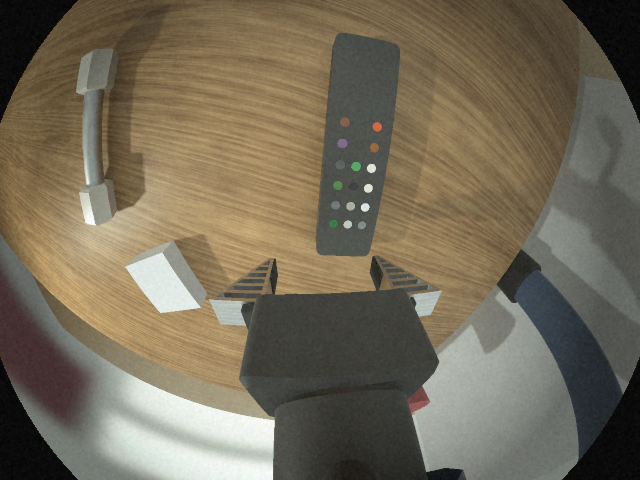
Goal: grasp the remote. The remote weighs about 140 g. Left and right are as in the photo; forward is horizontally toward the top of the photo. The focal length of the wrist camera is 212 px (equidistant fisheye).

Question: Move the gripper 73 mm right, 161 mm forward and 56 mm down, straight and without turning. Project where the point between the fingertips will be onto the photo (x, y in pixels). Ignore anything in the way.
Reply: (408, 56)

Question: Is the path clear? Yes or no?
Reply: No
